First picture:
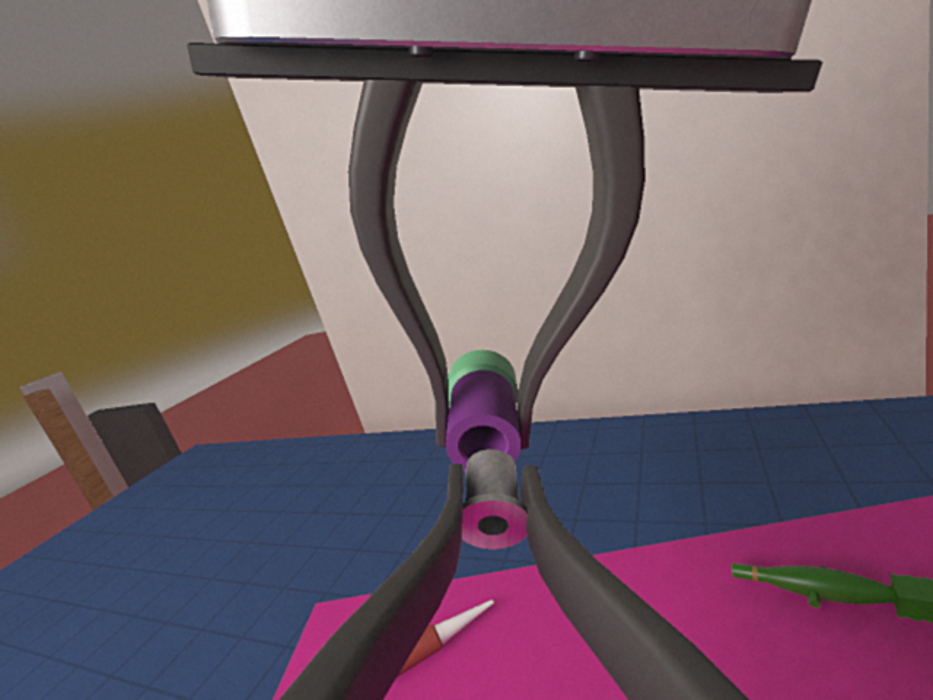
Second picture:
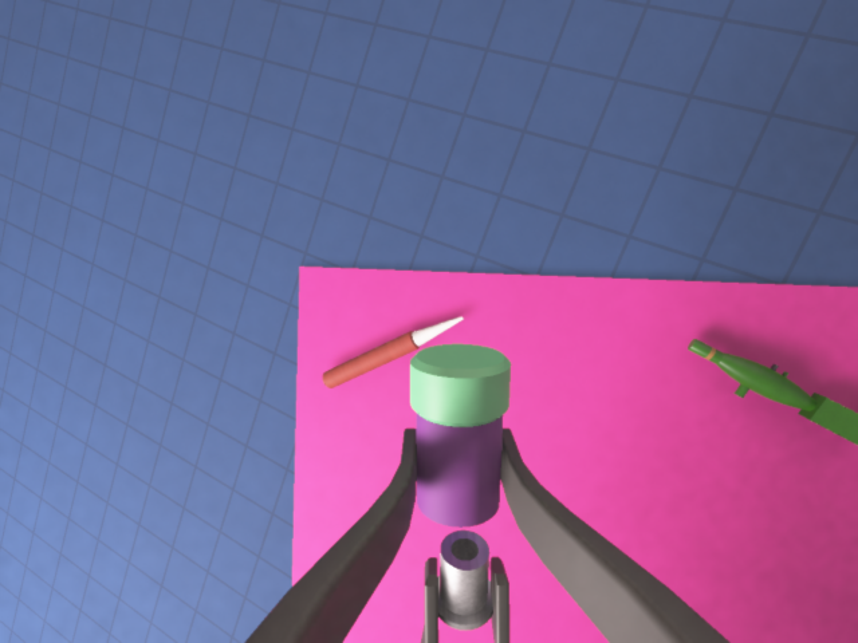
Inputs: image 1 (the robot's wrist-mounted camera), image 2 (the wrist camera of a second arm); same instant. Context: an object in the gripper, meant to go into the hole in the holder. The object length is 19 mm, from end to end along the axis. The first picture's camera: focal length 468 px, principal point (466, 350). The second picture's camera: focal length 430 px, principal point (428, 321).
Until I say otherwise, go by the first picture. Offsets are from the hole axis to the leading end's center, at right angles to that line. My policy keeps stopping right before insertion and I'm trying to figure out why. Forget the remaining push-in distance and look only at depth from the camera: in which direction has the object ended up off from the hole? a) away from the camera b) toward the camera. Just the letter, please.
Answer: b

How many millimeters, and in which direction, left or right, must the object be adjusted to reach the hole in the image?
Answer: 2 mm, left

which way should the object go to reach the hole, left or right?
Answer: left

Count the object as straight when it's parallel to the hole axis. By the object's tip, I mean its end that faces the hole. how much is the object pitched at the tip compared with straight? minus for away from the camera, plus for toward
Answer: +7°

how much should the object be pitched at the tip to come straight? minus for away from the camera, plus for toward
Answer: -7°
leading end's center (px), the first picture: (491, 467)
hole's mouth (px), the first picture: (483, 445)
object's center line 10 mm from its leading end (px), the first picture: (492, 497)
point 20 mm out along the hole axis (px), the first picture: (483, 493)
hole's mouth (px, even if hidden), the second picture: (457, 499)
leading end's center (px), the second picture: (464, 549)
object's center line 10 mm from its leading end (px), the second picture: (464, 576)
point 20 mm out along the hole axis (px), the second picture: (456, 561)
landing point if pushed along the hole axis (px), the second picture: (465, 506)
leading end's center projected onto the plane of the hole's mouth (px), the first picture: (489, 438)
